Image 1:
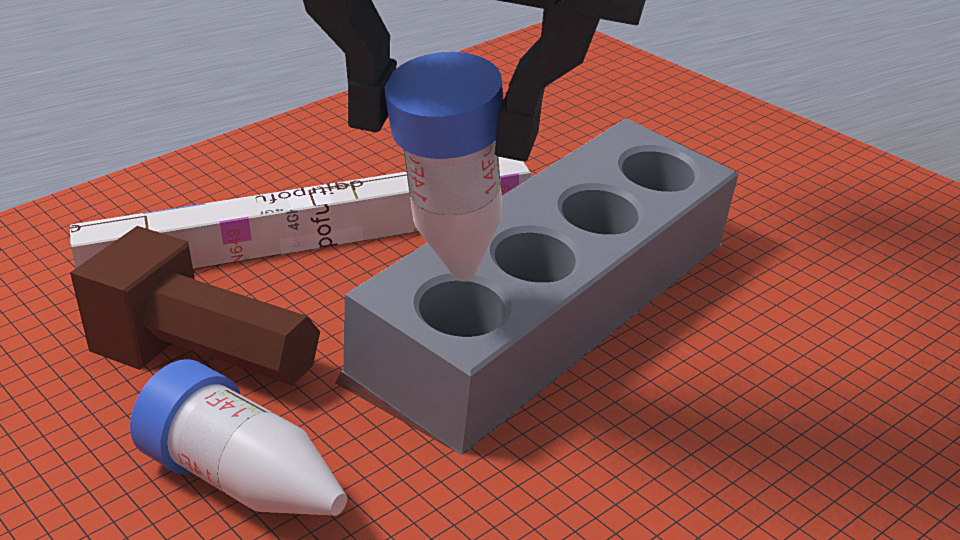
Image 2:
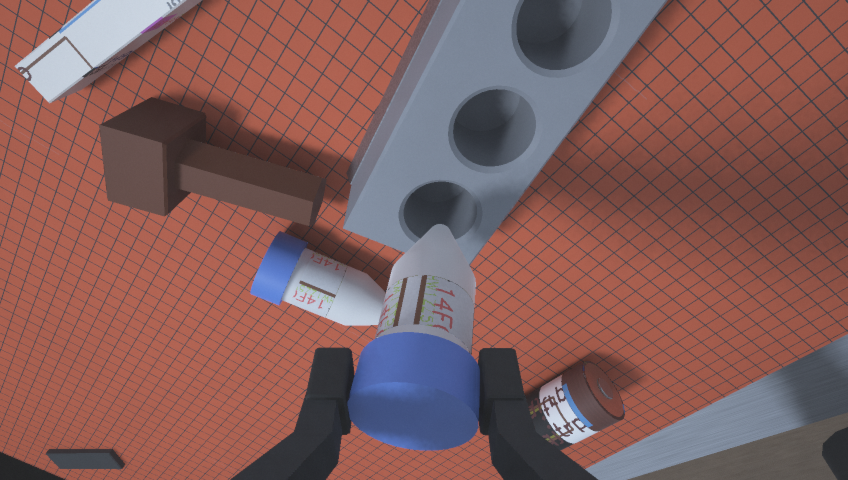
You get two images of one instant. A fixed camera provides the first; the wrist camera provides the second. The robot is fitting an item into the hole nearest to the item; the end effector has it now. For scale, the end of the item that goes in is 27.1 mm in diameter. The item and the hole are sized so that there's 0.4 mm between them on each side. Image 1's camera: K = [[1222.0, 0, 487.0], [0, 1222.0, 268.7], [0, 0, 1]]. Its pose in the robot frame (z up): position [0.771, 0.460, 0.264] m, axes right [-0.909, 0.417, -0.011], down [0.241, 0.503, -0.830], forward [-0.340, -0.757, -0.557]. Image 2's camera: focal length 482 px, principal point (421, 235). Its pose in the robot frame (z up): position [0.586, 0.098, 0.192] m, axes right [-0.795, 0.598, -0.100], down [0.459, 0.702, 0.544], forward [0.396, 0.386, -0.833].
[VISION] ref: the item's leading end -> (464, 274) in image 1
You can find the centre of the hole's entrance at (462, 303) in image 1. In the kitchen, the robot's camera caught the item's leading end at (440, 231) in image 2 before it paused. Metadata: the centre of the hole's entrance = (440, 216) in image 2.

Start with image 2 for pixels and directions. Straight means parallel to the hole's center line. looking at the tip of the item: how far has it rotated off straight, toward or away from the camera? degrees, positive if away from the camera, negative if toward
-4°

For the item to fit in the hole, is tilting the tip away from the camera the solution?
Yes

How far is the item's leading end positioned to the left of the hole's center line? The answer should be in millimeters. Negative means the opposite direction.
0

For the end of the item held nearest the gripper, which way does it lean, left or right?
left

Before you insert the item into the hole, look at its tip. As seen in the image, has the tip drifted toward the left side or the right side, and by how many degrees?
The right side, 9 degrees

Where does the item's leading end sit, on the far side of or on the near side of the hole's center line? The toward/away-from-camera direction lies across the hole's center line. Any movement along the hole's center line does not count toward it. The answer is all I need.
near side

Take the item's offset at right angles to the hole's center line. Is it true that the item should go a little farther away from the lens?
Yes

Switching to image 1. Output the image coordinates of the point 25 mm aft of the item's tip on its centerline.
(457, 212)

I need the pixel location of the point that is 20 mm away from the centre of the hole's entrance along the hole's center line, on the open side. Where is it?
(467, 254)

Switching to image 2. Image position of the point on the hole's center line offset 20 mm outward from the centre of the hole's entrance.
(443, 249)

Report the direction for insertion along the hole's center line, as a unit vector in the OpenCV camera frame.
[-0.02, -0.60, 0.80]

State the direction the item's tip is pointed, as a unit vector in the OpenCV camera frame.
[0.13, -0.66, 0.74]

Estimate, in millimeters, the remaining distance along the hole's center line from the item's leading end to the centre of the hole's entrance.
11 mm

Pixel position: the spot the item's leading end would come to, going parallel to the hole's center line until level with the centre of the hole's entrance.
(439, 213)

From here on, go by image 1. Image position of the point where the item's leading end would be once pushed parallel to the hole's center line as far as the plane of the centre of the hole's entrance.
(461, 301)
